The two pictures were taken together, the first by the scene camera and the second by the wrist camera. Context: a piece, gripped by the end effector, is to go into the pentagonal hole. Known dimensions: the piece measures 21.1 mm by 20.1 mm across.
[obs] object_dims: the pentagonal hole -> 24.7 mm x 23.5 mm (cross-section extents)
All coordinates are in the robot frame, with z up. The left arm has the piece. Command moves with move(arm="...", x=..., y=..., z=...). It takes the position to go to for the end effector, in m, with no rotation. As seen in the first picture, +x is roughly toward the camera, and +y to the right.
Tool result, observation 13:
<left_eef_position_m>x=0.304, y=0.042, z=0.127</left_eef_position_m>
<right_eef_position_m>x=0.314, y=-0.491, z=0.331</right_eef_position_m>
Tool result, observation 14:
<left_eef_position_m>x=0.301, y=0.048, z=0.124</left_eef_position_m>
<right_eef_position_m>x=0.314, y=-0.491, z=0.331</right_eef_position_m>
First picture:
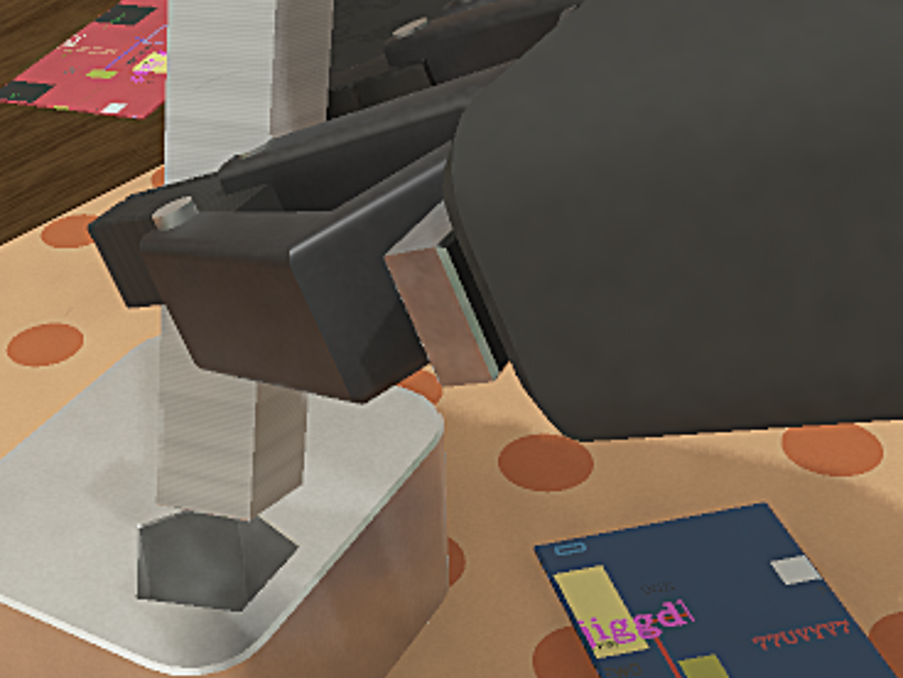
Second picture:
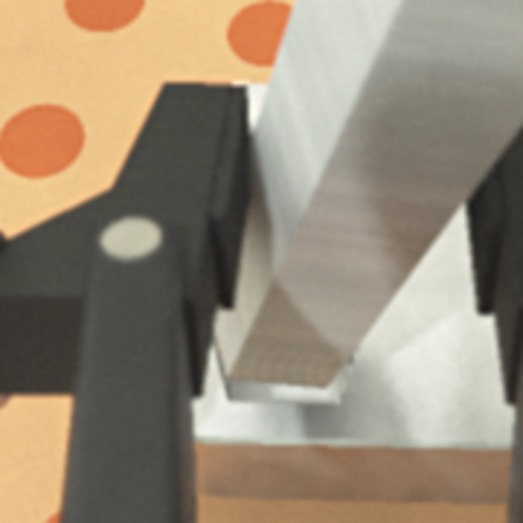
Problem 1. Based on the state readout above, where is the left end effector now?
x=0.301, y=0.048, z=0.124

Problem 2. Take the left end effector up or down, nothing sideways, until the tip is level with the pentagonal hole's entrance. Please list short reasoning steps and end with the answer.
Now at x=0.301, y=0.048, z=0.124
Move by x=0.000, y=0.000, z=-0.014
x: 0.301 + 0.000 = 0.301
y: 0.048 + 0.000 = 0.048
z: 0.124 - 0.014 = 0.110
=> move(arm="left", x=0.301, y=0.048, z=0.110)

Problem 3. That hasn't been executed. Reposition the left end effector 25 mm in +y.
move(arm="left", x=0.301, y=0.073, z=0.124)

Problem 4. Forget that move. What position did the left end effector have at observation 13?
x=0.304, y=0.042, z=0.127
